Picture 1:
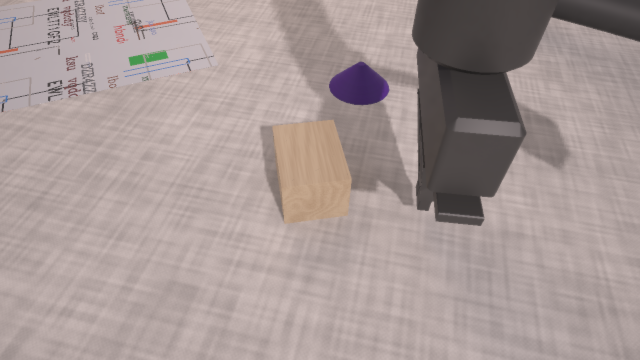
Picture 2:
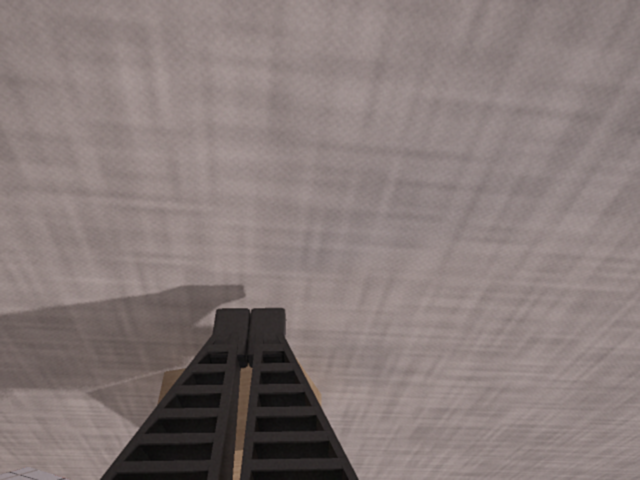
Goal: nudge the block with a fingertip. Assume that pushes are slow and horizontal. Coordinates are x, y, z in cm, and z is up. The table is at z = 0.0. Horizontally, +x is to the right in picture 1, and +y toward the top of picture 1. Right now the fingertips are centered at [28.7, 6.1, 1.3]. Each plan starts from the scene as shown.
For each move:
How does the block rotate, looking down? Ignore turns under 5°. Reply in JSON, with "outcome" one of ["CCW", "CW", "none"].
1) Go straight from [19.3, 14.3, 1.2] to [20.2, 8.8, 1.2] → {"outcome": "CCW"}
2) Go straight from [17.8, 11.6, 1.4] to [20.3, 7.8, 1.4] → {"outcome": "CCW"}
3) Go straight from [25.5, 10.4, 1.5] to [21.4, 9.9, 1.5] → {"outcome": "CCW"}
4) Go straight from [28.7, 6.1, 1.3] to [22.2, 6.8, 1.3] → {"outcome": "CW"}
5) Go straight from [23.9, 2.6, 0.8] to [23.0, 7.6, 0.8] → {"outcome": "CCW"}
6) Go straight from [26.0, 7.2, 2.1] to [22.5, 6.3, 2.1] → {"outcome": "CW"}
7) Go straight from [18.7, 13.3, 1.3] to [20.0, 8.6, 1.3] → {"outcome": "CCW"}
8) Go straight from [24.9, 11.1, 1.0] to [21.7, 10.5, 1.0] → {"outcome": "CCW"}
